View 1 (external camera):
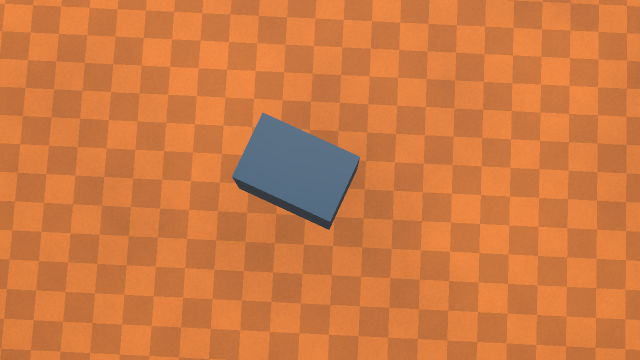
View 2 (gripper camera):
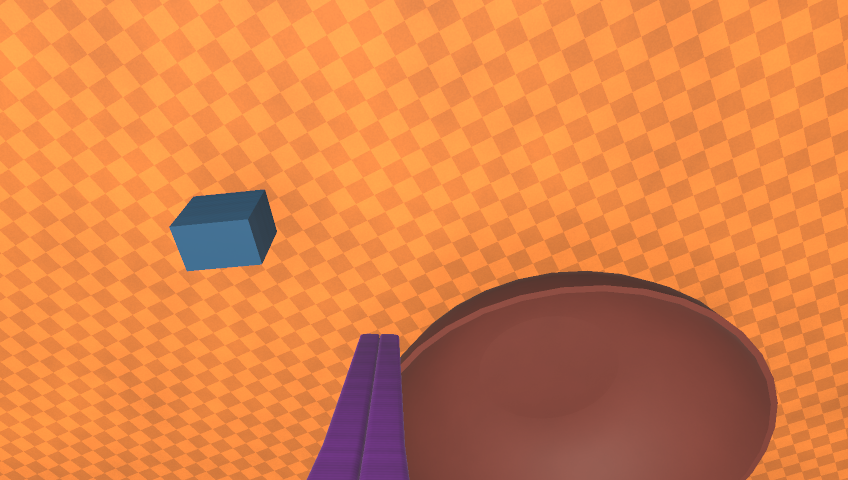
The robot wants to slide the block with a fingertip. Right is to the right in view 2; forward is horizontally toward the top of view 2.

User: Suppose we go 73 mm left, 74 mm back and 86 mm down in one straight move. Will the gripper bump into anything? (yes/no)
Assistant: no
